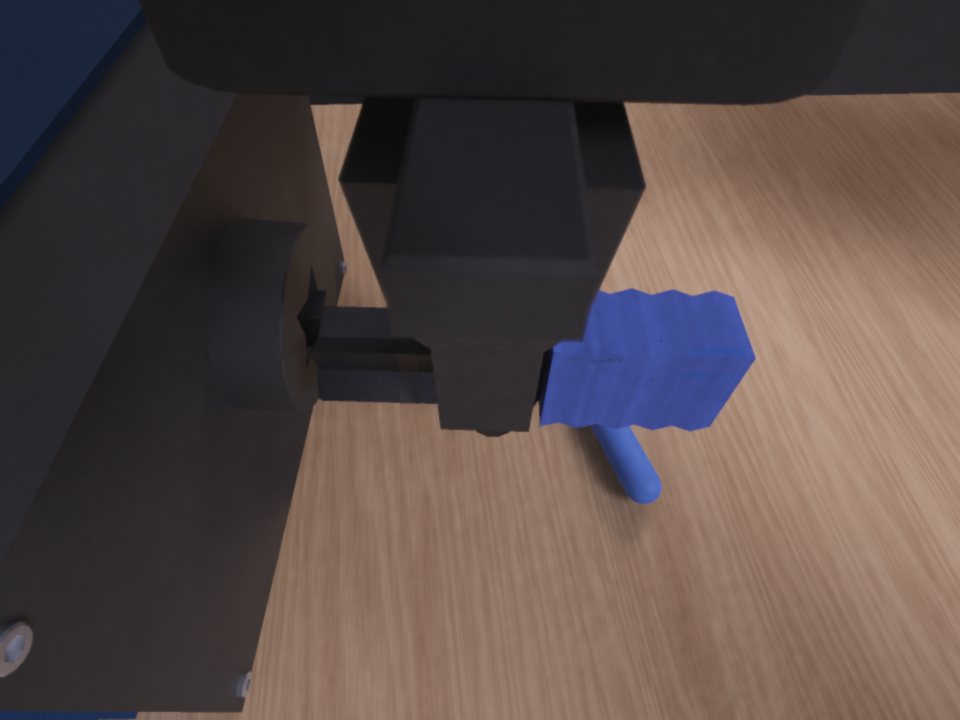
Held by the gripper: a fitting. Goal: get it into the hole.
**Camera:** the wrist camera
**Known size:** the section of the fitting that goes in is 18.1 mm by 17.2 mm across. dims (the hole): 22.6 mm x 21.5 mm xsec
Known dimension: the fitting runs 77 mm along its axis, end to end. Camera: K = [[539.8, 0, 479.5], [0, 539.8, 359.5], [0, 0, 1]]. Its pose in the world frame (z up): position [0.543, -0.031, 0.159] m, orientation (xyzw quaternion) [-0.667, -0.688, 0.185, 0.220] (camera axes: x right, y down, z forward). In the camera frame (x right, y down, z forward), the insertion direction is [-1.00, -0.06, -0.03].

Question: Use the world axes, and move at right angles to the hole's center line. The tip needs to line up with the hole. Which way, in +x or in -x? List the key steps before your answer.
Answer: Move down in the image ≈ -7.1 mm, along [0.82, -0.02, -0.57]
Move away from the camera ≈ 12.0 mm, along [-0.57, 0.01, -0.82]
x: -7.1 × 0.82 + 12.0 × -0.57 = -12.7 mm
Final answer: -x
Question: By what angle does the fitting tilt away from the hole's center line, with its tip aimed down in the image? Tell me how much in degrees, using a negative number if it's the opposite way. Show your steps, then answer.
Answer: Tip at (324, 353)
50 mm back along its center line: (580, 360)
If it were straight, that would be at (578, 369)
The difference has a component of 8.8 px up in the image
At about 5.09 px/mm, that's 8.8 / 5.09 = 1.7 mm
Its rear end leans asin(1.7 / 50) = 2° that way, so its tip points down in the image
Final answer: 2
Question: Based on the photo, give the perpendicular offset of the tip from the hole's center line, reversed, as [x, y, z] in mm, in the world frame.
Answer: [-12.7, 0.3, -5.8]
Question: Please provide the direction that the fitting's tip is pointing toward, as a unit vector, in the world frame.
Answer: [-0.02, -1.00, -0.05]
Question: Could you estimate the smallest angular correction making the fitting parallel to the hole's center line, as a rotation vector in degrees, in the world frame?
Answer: [-3, 0, 0]
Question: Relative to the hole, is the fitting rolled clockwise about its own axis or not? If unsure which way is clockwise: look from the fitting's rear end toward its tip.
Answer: Yes
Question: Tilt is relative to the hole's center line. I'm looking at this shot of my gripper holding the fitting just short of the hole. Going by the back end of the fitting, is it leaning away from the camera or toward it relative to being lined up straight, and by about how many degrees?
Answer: Toward the camera, 2°
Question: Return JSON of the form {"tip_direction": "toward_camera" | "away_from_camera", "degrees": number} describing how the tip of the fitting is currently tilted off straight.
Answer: {"tip_direction": "away_from_camera", "degrees": 2}
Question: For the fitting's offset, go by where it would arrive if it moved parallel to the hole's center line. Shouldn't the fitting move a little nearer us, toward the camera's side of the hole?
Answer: No
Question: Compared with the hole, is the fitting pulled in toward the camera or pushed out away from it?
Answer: Pulled in
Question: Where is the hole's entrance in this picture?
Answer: (313, 318)
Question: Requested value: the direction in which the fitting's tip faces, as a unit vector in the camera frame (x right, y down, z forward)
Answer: [-1.00, -0.03, 0.01]
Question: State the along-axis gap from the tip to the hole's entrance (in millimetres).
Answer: 5.8 mm
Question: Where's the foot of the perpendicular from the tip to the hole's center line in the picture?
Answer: (340, 320)
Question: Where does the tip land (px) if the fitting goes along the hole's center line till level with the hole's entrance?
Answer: (294, 351)
